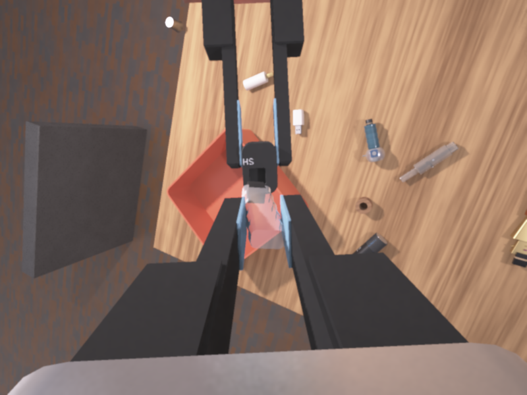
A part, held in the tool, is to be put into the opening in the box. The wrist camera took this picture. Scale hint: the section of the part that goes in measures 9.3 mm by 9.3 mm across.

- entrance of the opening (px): [257, 176]
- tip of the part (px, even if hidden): [255, 189]
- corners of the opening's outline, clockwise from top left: [249, 168], [265, 168], [265, 184], [249, 184]
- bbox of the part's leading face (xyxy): [246, 181, 263, 196]
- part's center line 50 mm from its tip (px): [266, 232]
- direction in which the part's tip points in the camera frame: [-0.12, -0.39, 0.91]
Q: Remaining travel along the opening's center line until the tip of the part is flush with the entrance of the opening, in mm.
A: Unclear from nearly end-on: about 13 to 34 mm. A side view would settle it.
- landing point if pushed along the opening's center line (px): [255, 182]
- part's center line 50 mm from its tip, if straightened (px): [253, 214]
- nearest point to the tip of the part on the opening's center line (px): [257, 182]
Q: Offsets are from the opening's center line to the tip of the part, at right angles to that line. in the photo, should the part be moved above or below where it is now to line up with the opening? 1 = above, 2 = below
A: 1
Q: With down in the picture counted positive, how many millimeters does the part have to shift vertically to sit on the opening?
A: -4 mm
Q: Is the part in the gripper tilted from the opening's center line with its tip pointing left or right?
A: left
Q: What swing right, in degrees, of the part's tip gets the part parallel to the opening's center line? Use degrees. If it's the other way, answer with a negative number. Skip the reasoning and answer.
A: +6
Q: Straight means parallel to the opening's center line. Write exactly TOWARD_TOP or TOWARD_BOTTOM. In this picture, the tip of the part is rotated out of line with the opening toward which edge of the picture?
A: TOWARD_TOP
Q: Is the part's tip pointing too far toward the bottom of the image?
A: No
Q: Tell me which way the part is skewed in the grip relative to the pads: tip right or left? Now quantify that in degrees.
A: left, 6°
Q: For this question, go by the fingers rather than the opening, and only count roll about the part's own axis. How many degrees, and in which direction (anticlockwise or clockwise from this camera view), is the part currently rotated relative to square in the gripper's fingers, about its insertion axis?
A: 9°, clockwise
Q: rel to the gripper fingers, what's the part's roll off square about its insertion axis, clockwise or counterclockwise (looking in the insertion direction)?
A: clockwise
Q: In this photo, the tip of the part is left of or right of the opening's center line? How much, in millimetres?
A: left, 1 mm
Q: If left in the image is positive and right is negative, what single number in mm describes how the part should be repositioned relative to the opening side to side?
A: -1 mm
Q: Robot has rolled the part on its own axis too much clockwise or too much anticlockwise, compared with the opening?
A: clockwise
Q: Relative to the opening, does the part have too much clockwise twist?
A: Yes.
